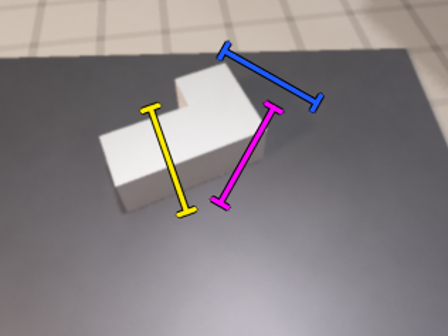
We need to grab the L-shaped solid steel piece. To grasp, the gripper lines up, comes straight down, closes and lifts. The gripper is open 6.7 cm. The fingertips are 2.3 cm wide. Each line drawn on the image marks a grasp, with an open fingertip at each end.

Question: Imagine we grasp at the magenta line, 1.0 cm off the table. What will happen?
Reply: It slips out as the fingers close.
